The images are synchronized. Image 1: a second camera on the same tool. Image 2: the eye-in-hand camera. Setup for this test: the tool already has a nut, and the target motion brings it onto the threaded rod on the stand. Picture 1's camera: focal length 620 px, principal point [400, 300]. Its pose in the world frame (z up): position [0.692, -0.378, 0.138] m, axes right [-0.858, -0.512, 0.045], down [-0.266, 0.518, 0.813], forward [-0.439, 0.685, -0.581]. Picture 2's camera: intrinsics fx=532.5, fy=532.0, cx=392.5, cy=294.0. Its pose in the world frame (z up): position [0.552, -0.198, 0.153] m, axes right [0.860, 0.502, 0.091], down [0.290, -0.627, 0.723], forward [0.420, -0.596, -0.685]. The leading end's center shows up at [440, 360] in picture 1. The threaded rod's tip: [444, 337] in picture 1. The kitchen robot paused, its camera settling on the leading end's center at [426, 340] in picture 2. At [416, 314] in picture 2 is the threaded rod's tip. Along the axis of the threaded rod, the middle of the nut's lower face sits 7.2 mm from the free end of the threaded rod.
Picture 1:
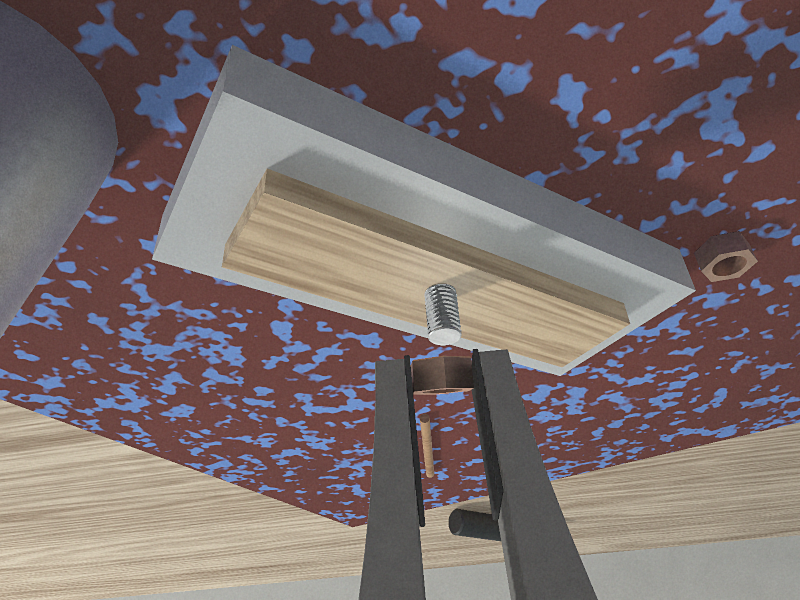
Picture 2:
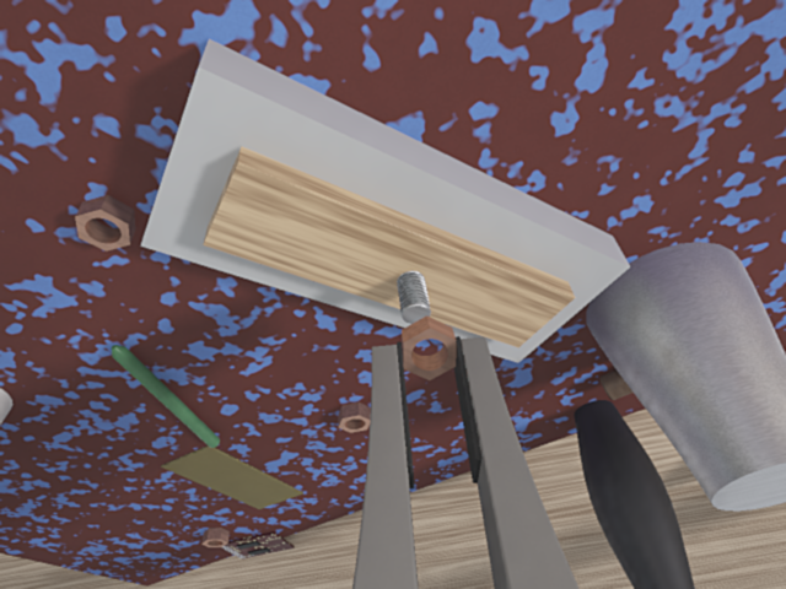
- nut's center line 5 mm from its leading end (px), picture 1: [441, 383]
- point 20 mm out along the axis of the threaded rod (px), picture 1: [453, 417]
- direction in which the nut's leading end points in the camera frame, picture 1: [-0.07, -0.97, 0.23]
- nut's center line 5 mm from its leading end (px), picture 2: [428, 351]
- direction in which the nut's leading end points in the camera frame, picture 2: [-0.06, -0.42, 0.91]
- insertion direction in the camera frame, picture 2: [-0.09, -0.72, 0.68]
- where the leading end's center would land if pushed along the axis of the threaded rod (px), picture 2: [422, 319]
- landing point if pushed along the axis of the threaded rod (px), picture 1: [437, 332]
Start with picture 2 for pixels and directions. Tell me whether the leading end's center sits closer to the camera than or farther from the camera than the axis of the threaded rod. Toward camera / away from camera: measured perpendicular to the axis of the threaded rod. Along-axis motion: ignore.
farther
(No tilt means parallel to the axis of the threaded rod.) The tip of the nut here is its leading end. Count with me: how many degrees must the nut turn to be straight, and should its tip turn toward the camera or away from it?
22 degrees, toward the camera.
